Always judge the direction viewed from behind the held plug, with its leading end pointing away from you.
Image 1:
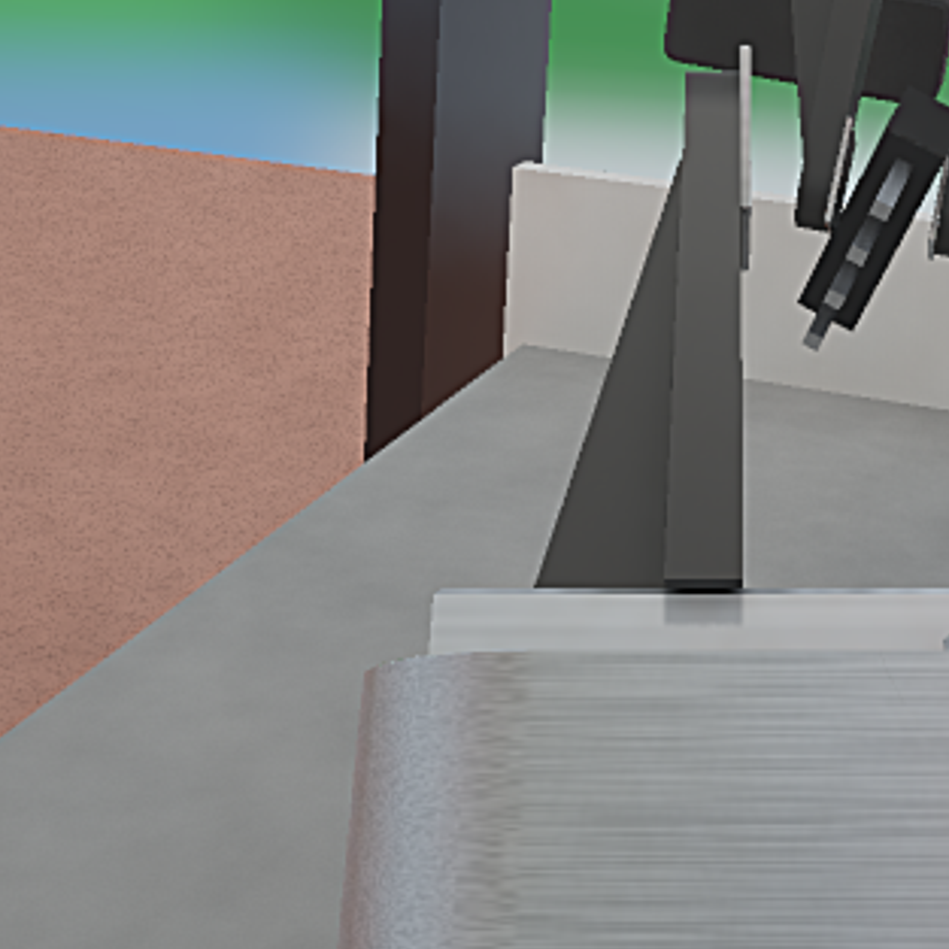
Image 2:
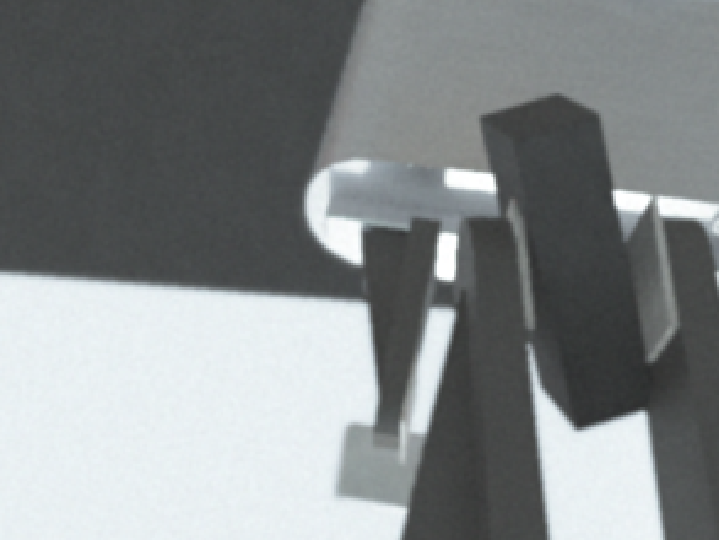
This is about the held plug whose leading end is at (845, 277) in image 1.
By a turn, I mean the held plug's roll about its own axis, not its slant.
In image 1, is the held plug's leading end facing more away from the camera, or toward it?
Toward

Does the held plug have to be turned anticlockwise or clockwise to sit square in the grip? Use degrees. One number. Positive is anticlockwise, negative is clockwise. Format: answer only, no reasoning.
-15.8

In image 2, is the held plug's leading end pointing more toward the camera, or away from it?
Away

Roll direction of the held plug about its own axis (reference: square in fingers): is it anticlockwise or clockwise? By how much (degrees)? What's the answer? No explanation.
Anticlockwise, 15.8°
